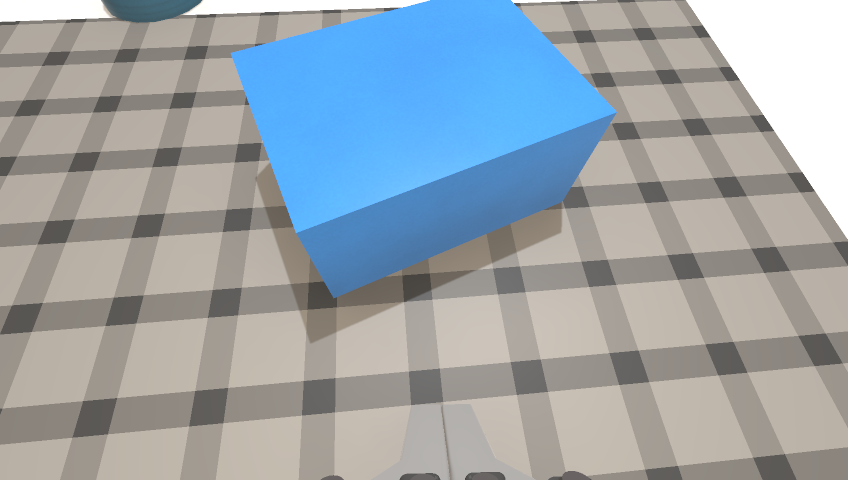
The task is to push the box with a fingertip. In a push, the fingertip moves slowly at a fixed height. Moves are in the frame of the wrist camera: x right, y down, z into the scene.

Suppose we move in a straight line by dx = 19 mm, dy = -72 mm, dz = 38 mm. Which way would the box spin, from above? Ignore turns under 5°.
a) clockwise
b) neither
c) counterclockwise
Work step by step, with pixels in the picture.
The push goes from (441, 443) to (490, 177).
In the picture, it goes mostly up.
The center of mass is at (416, 136). Projected to the push's height, it's at (416, 149).
The push's line passes right of the center of mass.
Pushing up, right of the center of mass, turns it counterclockwise.
Answer: c
